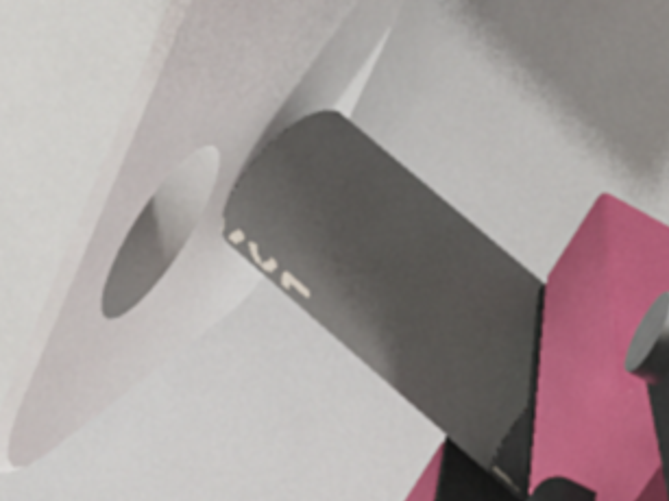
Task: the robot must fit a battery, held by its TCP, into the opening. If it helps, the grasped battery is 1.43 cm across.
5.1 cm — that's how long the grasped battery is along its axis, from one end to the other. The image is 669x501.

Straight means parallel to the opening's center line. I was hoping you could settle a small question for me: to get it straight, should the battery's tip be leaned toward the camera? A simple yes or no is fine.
Yes
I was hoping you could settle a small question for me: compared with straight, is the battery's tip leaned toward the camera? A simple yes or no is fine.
No
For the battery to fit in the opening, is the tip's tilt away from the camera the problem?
Yes
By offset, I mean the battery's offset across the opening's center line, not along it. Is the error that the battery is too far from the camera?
Yes
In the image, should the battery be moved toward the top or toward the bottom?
Bottom
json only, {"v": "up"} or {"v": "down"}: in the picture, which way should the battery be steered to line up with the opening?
{"v": "down"}
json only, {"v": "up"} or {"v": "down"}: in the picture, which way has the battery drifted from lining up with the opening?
{"v": "up"}
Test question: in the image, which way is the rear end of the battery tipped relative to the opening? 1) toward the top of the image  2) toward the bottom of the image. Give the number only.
2
